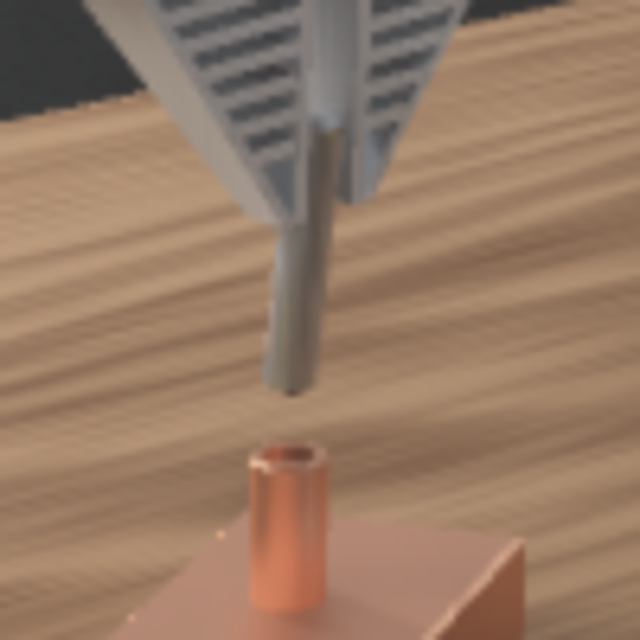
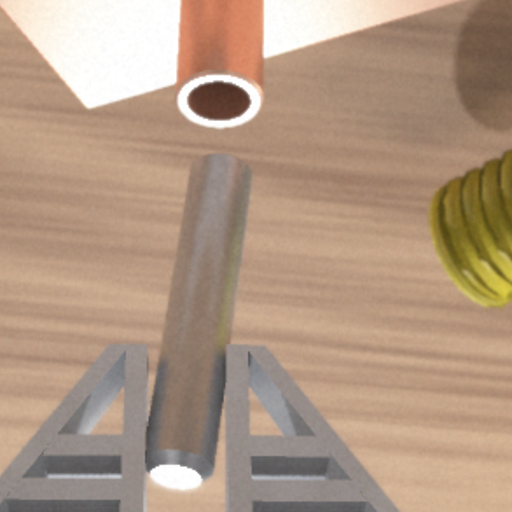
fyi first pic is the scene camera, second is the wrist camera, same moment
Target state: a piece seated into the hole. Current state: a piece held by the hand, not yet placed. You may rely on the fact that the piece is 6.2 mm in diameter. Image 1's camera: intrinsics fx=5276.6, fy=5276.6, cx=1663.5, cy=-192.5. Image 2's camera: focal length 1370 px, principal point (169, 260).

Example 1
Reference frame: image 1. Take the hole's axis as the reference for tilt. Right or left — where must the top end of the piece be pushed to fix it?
It must be pushed to the left.

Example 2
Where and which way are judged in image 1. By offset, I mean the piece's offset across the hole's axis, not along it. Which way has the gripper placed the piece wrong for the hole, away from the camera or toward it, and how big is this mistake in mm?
Toward the camera, 0.7 mm.

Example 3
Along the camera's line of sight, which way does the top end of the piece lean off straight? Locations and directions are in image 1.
Away from the camera
